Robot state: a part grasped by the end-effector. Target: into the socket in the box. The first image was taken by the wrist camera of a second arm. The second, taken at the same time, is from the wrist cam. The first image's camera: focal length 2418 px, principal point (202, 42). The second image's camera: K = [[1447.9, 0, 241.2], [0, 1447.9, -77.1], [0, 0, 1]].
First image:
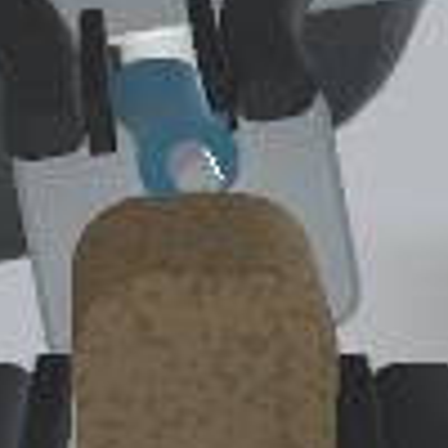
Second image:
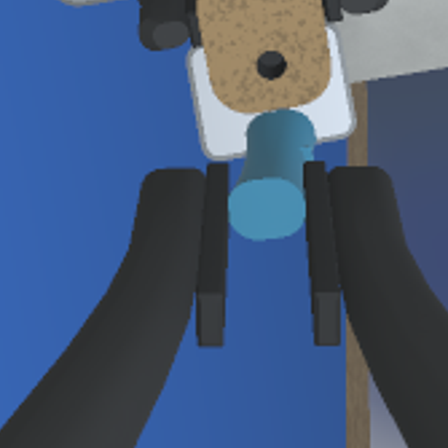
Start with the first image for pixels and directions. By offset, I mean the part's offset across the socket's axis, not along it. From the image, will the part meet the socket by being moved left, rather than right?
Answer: Yes
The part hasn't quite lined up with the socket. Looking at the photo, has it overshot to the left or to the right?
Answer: It has overshot to the right.
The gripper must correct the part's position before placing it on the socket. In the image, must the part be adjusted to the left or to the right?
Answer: To the left
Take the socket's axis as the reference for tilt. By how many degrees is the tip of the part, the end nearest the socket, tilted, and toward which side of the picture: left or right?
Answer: 5° to the right
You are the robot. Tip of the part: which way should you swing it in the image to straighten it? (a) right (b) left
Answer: b
